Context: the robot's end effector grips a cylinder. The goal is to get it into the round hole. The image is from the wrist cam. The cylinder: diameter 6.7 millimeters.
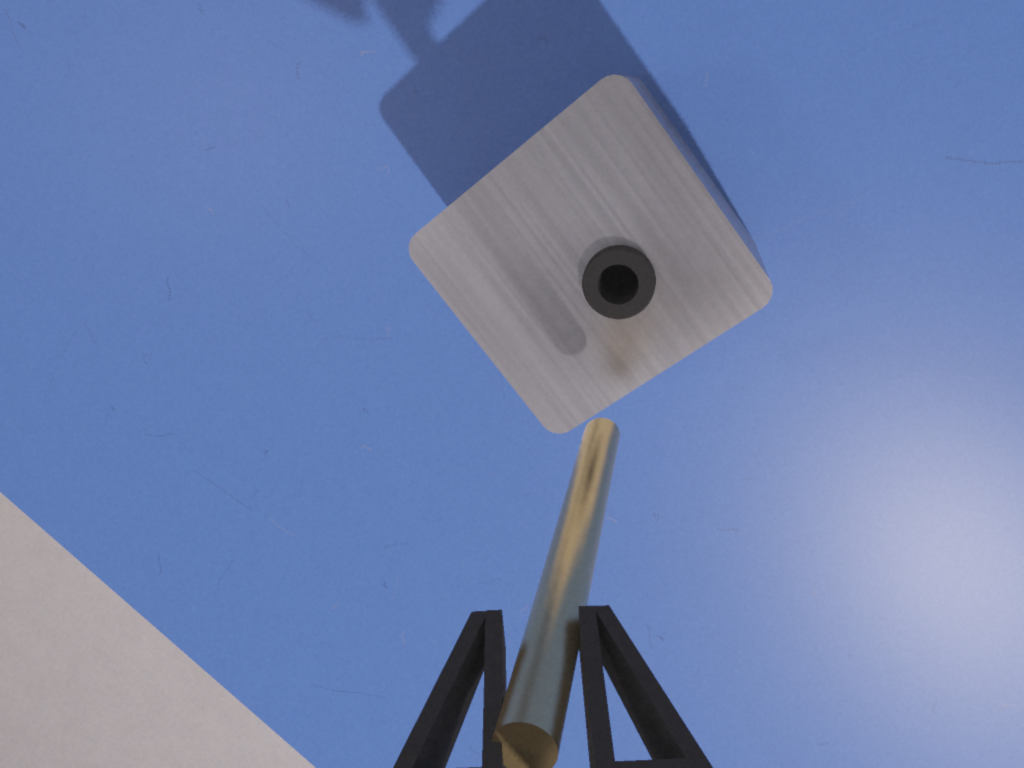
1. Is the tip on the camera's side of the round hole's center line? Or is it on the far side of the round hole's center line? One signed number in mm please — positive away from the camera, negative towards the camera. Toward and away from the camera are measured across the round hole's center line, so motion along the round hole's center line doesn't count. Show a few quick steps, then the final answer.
Tip at [602, 434], round hole at [618, 284]
Gap along the axis ≈ 15.6 mm
Pushed straight in, it lands at [609, 403]
Its miss has a component of 116.4 px away from the camera
Scale that way ≈ 4.78 px/mm
Offset = 116.4 / 4.78 = 24.4 mm
Answer: 24.4
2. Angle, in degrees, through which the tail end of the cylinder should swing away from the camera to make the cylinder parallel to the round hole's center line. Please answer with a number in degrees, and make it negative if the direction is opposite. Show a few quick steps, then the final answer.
If it were straight, the cylinder would be seen about 25° from end-on
It's seen about 25° from end-on
Its tail end leans 25 - 25 = 0°
Answer: 0
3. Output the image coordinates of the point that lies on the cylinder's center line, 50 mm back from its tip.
[563, 592]
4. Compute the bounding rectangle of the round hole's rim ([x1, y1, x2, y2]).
[597, 264, 638, 304]
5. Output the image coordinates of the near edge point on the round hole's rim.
[623, 265]
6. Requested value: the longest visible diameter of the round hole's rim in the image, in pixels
41 px
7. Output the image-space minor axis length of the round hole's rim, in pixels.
40 px
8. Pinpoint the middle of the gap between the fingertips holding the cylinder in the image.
[541, 628]
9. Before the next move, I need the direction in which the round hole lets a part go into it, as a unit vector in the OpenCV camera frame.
[0.20, -0.35, 0.91]
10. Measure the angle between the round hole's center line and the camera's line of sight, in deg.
14°
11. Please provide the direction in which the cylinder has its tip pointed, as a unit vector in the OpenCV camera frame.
[0.20, -0.35, 0.91]
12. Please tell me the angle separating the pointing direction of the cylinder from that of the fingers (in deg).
20°
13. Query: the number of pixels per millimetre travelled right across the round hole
5.2
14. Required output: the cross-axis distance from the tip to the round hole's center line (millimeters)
24.8 mm
